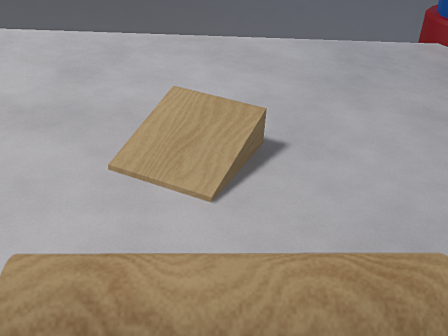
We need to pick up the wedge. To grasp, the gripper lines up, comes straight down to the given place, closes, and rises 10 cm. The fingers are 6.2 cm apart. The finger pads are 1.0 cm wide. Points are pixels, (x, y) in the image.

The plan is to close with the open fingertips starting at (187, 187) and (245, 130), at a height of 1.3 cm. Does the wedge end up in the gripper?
No.
